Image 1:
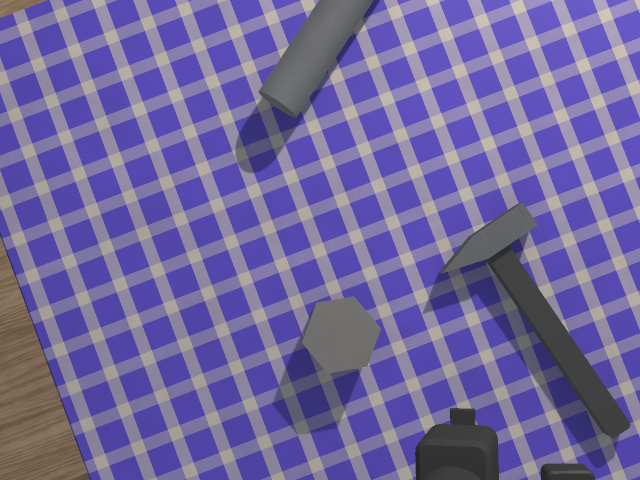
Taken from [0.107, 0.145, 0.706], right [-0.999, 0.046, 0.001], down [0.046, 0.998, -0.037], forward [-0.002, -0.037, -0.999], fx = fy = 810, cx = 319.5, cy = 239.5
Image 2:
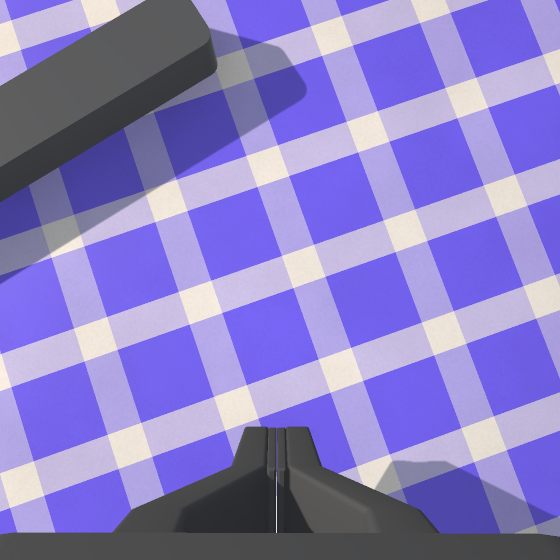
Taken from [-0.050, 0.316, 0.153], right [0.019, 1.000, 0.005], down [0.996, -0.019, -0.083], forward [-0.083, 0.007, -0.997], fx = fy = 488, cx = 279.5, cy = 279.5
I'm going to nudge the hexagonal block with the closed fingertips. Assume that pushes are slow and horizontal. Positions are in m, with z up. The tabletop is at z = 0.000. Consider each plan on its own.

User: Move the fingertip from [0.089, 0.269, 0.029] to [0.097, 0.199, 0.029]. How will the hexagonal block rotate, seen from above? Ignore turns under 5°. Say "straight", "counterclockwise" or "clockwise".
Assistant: clockwise

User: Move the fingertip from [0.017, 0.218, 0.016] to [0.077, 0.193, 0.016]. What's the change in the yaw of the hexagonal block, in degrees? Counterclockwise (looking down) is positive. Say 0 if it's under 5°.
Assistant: 23

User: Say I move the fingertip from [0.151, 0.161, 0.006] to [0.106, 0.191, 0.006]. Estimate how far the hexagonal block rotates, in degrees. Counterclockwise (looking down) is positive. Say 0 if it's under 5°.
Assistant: 0

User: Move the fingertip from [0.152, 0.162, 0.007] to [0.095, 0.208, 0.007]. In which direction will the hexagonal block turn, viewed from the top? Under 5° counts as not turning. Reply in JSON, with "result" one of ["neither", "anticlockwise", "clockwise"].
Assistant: {"result": "anticlockwise"}

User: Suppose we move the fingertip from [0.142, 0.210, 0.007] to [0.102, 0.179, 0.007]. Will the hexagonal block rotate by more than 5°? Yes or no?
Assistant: Yes

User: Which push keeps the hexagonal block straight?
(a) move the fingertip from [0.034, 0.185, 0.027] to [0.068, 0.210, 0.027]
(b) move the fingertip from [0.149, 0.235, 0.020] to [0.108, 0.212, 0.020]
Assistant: (b)
